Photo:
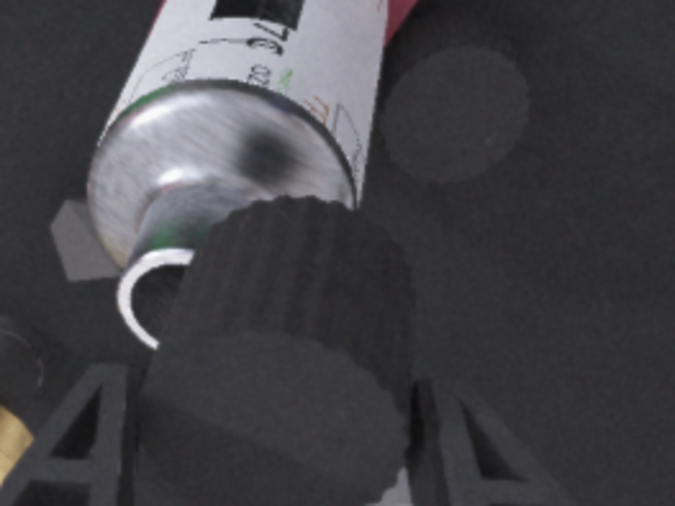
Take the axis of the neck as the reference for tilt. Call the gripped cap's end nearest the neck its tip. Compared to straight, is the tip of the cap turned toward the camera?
No
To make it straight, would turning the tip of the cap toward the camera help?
Yes
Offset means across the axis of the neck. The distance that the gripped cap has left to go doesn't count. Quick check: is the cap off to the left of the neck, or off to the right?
It's off to the right.
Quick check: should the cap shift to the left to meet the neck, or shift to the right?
It should shift to the left.
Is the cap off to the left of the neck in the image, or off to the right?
It's off to the right.
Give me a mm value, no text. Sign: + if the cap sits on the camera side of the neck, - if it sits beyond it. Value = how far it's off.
20.8
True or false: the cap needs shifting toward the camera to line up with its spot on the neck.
False
